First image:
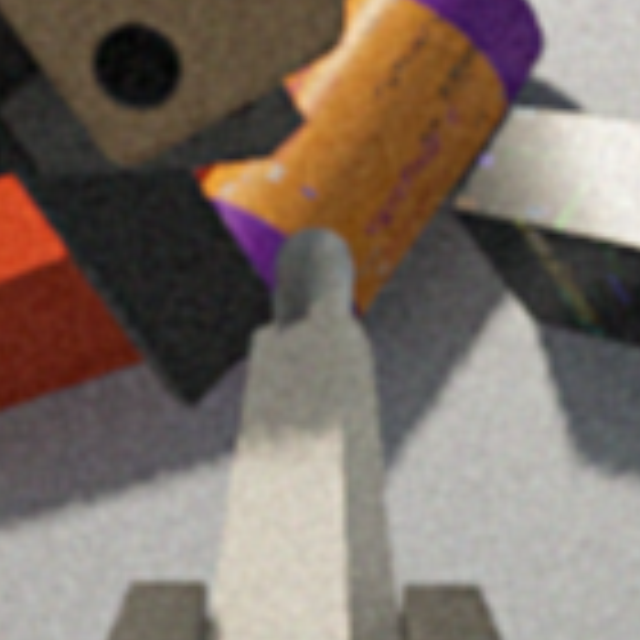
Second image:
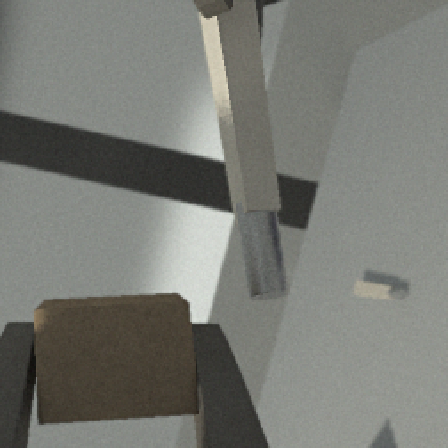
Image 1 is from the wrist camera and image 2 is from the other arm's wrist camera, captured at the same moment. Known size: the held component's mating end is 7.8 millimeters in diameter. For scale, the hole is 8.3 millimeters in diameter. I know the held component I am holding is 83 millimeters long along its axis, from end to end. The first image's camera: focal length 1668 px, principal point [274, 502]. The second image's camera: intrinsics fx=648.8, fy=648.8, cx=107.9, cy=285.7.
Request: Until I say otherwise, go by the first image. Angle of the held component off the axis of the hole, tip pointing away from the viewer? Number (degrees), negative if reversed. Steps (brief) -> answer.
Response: Tip at [314, 260]
50 mm back along its center line: [308, 544]
If it were straight, that would be at [297, 562]
The difference has a component of 18.9 px toward the viewer
At about 9.51 px/mm, that's 18.9 / 9.51 = 2.0 mm
Its tail end leans asin(2.0 / 50) = 2° that way, so its tip points away from the viewer
So: 2
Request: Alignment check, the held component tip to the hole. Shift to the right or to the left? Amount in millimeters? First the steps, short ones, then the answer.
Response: Tip at [314, 260], hole at [137, 67]
Gap along the axis ≈ 0.3 mm
Pushed straight in, it lands at [314, 259]
Its miss has a component of 203.0 px to the right
Scale that way ≈ 9.8 px/mm
Offset = 203.0 / 9.8 = 20.7 mm
So: Left, 20.7 mm
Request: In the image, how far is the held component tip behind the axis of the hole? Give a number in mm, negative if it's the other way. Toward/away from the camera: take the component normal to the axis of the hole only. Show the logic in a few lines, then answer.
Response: The first image: tip at [314, 260], hole at [137, 67]
The second image: tip at [269, 296], hole at [133, 301]
Let g be the gap along the axis, d the offset away from the first image's camera, and s the offset to the right in the first image
s ≈ 20.7 mm
In the first image it looks 13.6 mm out along the axis: 0.41 g + 0.9 d - 0.14 s = 13.6
In the second image it looks -0.9 mm out along the axis: 0.99 g + 0.09 d - 0.14 s = -0.9
Solving: g = 0.4 mm, d = 18.2 mm
So: 18.2
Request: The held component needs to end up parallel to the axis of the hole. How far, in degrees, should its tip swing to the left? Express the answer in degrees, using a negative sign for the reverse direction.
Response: -1
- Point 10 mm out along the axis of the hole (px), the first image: [125, 110]
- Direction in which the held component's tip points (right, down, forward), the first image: [0.03, -0.58, 0.81]
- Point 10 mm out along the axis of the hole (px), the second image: [130, 249]
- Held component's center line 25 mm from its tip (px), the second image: [251, 177]
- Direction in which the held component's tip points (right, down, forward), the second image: [0.09, 0.97, -0.22]
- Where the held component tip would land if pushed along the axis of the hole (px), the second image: [269, 297]
